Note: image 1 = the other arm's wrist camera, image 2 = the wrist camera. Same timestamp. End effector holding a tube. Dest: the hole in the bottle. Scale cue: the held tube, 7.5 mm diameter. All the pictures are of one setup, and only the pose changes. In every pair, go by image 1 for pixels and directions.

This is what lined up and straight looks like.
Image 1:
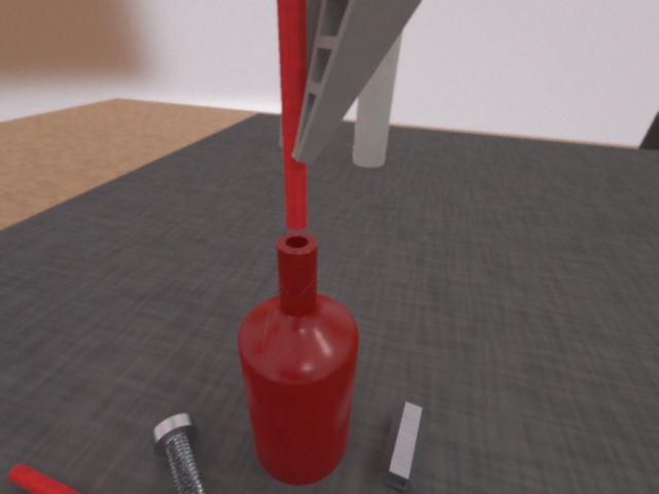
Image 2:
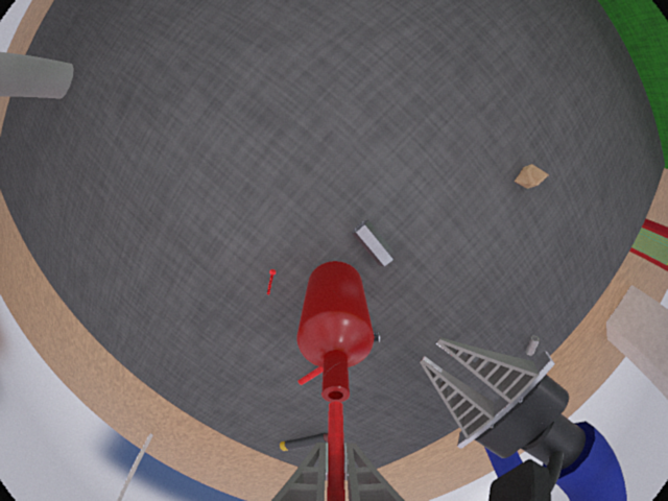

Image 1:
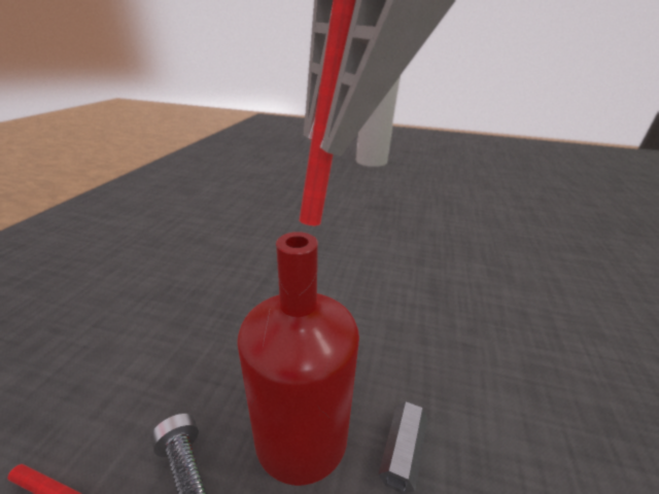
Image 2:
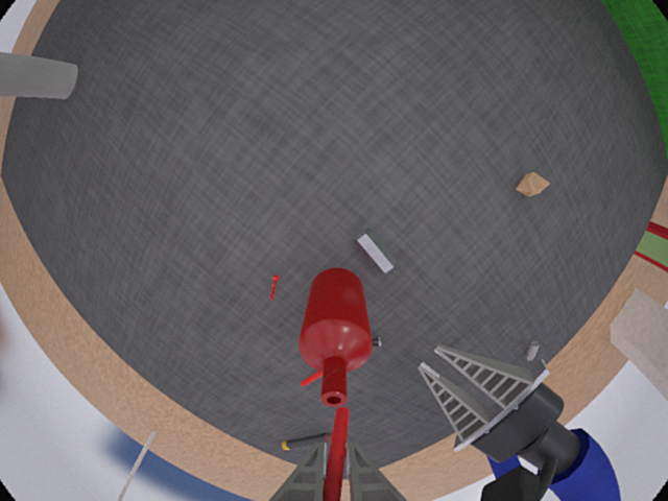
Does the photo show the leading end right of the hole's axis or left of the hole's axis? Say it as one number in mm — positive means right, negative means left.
5
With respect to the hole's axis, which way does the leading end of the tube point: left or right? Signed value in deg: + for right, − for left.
-9
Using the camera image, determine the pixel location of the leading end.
(309, 221)
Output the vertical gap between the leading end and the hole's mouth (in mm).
10 mm

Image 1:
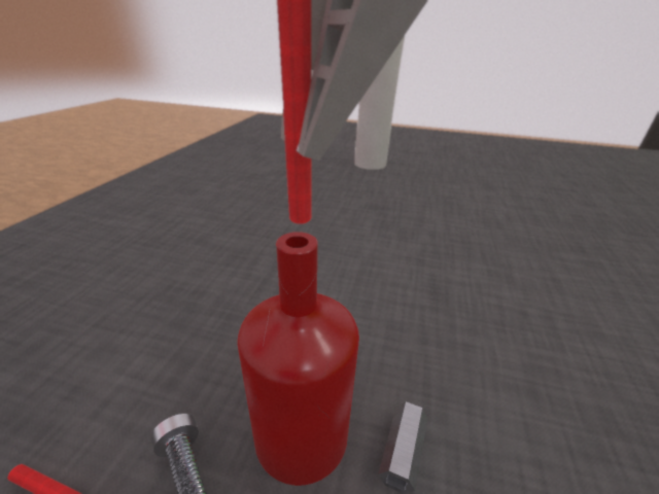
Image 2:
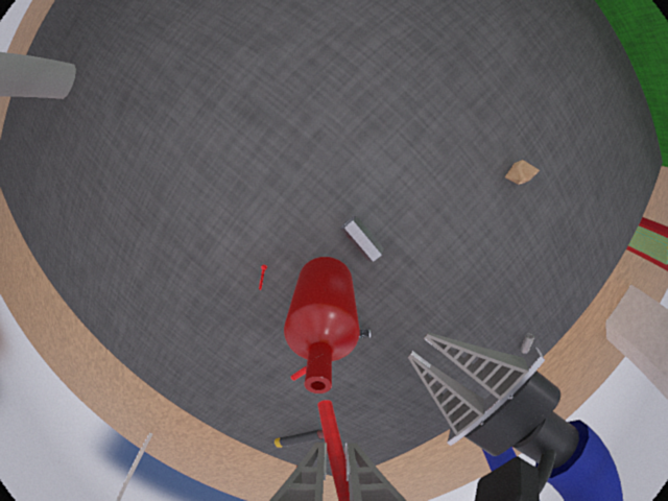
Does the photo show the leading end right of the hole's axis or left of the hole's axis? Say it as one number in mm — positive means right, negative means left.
1
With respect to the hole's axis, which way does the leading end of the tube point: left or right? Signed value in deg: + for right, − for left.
1
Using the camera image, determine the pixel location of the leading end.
(300, 216)
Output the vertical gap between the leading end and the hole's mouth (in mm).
13 mm
